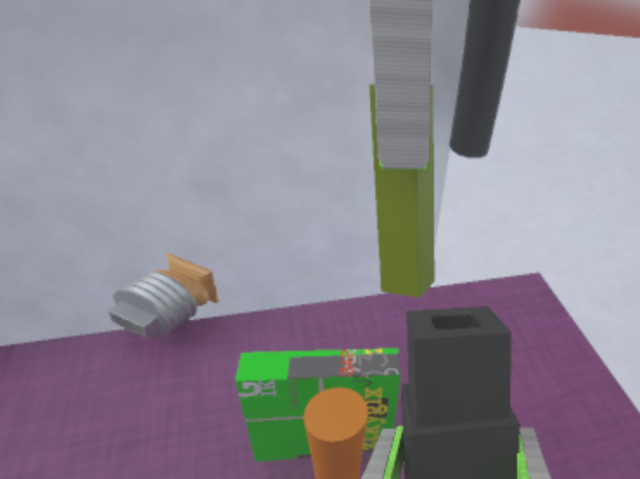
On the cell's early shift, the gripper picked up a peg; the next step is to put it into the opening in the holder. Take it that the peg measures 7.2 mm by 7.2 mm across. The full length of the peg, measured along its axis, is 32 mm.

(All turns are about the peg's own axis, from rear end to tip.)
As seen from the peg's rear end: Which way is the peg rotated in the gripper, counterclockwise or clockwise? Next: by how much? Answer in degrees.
25.6° clockwise
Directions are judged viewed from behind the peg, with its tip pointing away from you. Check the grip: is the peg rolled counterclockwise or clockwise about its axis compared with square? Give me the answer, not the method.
Clockwise
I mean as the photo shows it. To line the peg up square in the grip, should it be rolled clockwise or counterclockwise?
Counterclockwise
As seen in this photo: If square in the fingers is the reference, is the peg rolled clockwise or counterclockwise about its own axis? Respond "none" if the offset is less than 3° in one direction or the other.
Clockwise
